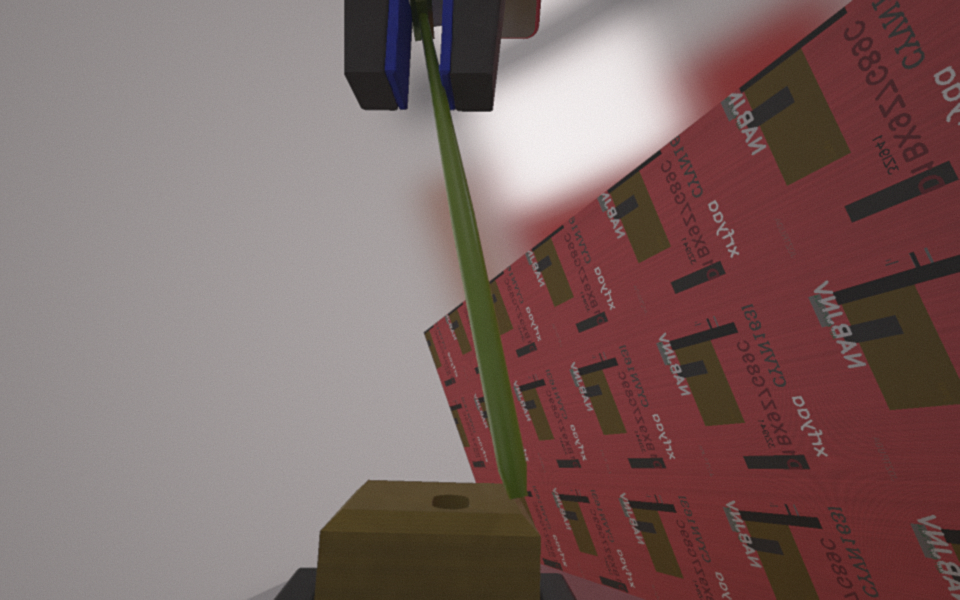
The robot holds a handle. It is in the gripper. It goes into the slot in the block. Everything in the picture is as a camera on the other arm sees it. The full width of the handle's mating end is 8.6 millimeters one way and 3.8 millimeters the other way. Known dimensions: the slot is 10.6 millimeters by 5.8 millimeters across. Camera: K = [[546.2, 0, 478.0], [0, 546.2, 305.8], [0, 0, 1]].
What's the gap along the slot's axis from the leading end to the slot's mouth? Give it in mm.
2.8 mm

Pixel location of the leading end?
(518,497)

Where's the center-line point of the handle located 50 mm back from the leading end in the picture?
(456,188)

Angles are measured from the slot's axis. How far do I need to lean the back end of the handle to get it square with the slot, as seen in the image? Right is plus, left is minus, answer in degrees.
13°

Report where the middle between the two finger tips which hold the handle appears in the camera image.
(422,93)

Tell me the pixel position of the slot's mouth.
(450,501)

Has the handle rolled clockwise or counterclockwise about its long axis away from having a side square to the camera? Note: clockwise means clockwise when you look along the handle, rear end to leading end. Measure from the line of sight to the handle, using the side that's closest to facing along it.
Counterclockwise

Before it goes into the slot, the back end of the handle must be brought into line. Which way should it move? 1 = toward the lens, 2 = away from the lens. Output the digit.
1

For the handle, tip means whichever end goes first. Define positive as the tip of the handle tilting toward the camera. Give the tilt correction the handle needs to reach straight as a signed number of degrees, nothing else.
-11

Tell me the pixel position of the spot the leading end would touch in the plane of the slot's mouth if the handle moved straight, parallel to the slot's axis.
(517,518)

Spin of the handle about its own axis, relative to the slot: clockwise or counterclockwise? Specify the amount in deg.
Clockwise, 1°

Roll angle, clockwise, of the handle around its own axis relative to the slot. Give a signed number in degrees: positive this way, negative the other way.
+1

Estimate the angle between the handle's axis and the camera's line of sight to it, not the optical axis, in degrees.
89°

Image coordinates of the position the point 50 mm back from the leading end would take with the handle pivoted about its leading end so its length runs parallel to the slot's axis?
(526,156)

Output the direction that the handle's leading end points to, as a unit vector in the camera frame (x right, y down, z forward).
[0.18, 0.93, -0.32]

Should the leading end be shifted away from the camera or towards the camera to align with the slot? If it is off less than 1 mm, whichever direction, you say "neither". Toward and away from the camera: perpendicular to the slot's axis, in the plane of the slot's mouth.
Away

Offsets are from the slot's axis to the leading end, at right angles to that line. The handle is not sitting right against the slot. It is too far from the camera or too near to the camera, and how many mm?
Too near to the camera, by 9.4 mm.

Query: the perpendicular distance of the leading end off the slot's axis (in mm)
13.6 mm
